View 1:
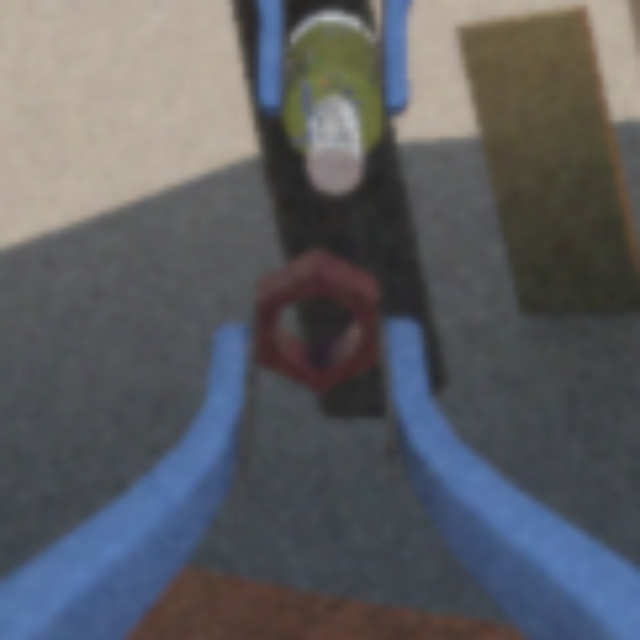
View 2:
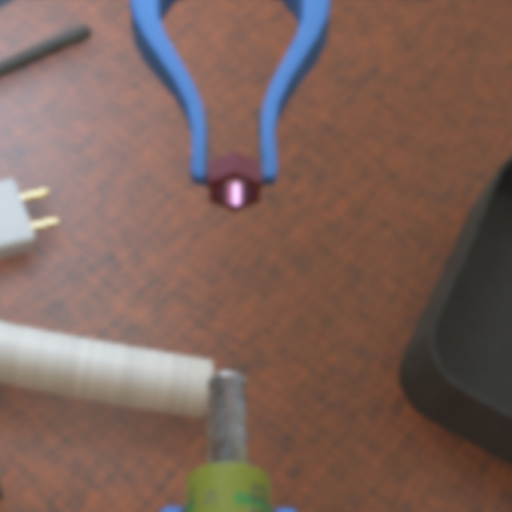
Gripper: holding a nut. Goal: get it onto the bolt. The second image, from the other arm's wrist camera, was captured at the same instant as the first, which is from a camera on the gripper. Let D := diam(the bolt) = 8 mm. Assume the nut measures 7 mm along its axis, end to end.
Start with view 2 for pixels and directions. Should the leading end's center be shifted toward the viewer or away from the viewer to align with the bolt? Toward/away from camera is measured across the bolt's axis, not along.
away

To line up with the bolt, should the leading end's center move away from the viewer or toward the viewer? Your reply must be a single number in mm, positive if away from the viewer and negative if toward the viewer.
+3.0

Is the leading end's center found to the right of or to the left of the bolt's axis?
right

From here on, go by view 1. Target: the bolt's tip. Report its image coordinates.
(335, 170)

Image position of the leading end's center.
(318, 308)

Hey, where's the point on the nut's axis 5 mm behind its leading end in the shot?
(317, 326)

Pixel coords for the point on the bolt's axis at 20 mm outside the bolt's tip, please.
(337, 223)

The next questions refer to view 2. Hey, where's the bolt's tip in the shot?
(226, 381)

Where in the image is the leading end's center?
(234, 192)

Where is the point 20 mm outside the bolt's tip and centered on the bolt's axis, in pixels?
(225, 304)

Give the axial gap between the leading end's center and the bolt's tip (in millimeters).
51.5 mm

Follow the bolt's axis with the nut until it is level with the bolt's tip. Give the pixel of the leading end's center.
(238, 373)

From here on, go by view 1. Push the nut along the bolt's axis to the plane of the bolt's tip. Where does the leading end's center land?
(318, 150)
